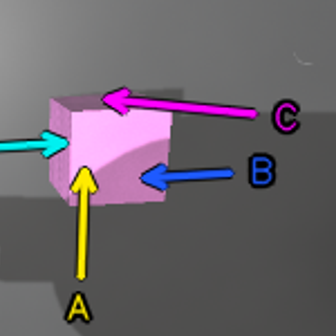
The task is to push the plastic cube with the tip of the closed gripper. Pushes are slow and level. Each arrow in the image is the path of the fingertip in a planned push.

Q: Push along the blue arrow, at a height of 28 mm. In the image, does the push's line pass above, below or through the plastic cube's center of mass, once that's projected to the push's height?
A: Below it

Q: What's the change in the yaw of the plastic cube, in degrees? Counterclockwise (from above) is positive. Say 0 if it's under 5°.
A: -7
